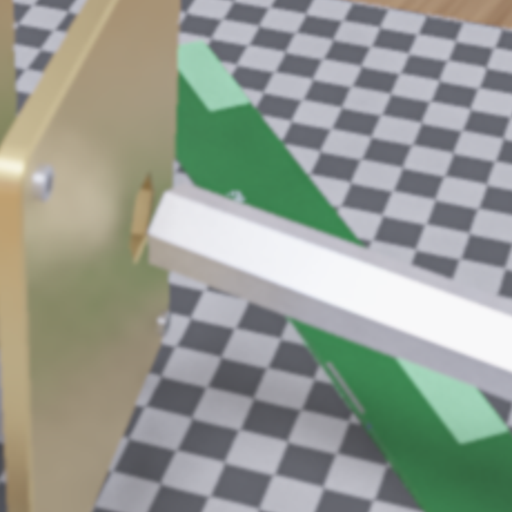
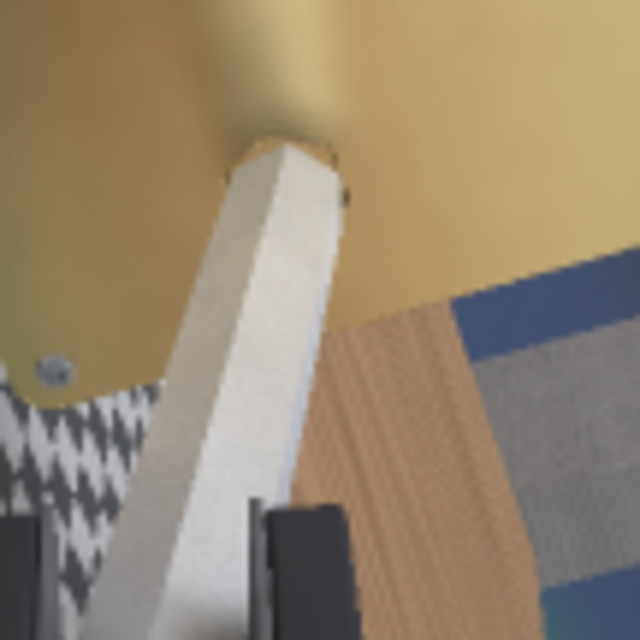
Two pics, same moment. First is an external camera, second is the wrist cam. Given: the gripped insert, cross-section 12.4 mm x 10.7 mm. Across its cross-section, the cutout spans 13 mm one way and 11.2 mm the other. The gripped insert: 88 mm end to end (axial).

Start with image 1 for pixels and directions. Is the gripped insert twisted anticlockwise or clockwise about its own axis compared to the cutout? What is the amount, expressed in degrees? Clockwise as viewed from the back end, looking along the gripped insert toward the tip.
clockwise, 20 deg
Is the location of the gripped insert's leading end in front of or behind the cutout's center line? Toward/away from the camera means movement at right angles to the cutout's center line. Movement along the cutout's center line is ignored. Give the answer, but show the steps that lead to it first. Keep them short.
Image 1: tip at [166, 222], cutout at [142, 217]
Image 2: tip at [287, 201], cutout at [284, 189]
Let g be the gap along the axis, d the offset away from image 1's camera, and s the offset downward in image 1
s ≈ 0.2 mm
In image 1 it looks 3.5 mm out along the axis: 0.98 g + 0.2 d = 3.5
In image 2 it looks 1.2 mm out along the axis: 0.55 g + 0.79 d - 0.28 s = 1.2
Solving: g = 3.8 mm, d = -1.0 mm
Final answer: in front
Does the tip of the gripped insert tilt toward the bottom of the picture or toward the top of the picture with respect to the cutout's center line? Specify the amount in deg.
up, 10 deg
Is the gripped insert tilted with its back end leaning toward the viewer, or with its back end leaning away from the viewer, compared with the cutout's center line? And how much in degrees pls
toward, 8 deg
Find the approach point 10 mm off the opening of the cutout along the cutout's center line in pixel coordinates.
[210, 229]
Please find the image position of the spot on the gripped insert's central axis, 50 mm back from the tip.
[501, 347]
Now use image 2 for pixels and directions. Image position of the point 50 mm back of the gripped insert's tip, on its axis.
[220, 456]
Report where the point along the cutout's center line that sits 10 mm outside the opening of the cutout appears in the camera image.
[286, 246]
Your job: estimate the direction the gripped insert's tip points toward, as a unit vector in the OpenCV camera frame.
[0.13, -0.20, 0.97]
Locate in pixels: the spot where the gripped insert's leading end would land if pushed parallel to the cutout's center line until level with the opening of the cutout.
[286, 180]
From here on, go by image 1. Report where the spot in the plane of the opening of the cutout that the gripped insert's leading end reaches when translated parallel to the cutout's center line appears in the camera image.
[140, 218]
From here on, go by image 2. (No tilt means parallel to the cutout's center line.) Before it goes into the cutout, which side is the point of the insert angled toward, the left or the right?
It's angled toward the right.
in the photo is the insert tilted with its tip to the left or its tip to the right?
right
